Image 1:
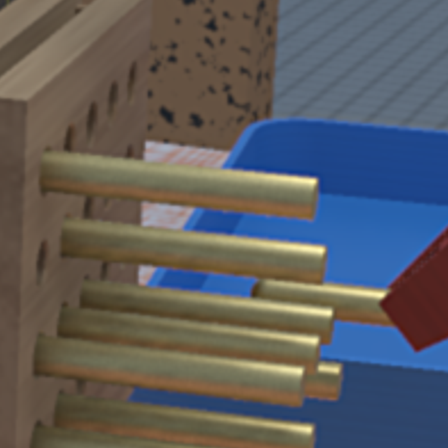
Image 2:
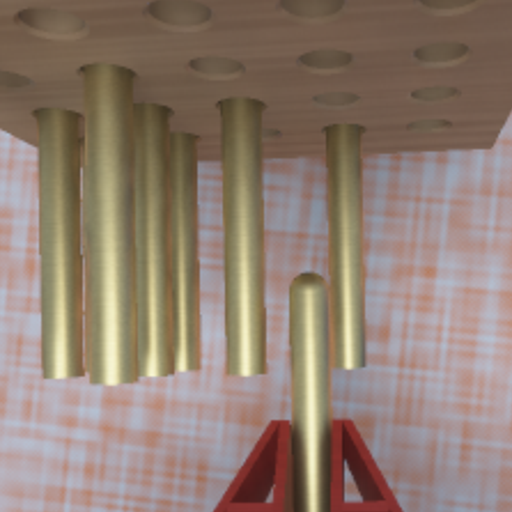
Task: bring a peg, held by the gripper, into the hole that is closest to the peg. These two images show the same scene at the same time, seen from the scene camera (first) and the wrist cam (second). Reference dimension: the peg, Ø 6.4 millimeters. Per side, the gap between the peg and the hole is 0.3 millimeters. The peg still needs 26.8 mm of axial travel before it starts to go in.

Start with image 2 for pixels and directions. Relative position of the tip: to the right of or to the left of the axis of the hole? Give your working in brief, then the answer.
Tip at x=308, y=272, hole at x=336, y=101
Gap along the axis ≈ 26.8 mm
Pushed straight in, it lands at x=305, y=101
Its miss has a component of 31.1 px left
Scale that way ≈ 6.37 px/mm
Offset = 31.1 / 6.37 = 4.9 mm
Answer: Left
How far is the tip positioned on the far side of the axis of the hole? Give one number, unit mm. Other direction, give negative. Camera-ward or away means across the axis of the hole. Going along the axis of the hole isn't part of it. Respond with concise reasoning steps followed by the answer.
Image 2: tip at x=308, y=272, hole at x=336, y=101
Image 1: tip at x=250, y=292, hole at x=105, y=271
Let g be the gap along the axis, d the offset away from image 2's camera, and s the offset to the right in image 2
s ≈ -4.9 mm
In image 2 it looks 25.2 mm out along the axis: 0.94 g + 0.33 d + 0.01 s = 25.2
In image 1 it looks 0.7 mm across the axis (down is positive): 0.98 d - 0.22 s = 0.7
Solving: g = 27.0 mm, d = -0.4 mm
Answer: -0.4
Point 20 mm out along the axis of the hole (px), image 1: x=216, y=284
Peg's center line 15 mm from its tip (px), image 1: x=336, y=302
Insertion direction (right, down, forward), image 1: [-0.98, -0.10, 0.19]
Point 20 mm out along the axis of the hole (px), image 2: x=339, y=228
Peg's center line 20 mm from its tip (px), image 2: x=311, y=400
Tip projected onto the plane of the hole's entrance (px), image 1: x=99, y=275
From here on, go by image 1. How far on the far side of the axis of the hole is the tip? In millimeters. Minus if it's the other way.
-4.8
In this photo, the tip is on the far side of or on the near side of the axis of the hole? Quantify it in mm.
4.8 mm to the near side
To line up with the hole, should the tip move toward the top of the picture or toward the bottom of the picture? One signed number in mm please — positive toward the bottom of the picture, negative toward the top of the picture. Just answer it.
-0.7
